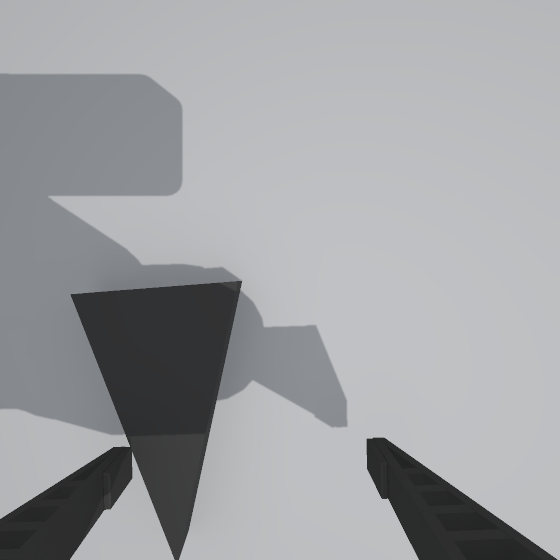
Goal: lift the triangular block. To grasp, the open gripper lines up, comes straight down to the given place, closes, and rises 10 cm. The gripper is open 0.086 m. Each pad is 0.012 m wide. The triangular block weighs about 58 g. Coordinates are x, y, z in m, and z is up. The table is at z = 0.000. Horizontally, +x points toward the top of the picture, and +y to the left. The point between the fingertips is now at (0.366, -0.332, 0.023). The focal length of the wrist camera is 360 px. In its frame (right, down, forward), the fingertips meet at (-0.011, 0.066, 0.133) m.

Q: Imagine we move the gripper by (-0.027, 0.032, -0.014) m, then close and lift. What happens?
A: It's held firmly, and lifts cleanly.
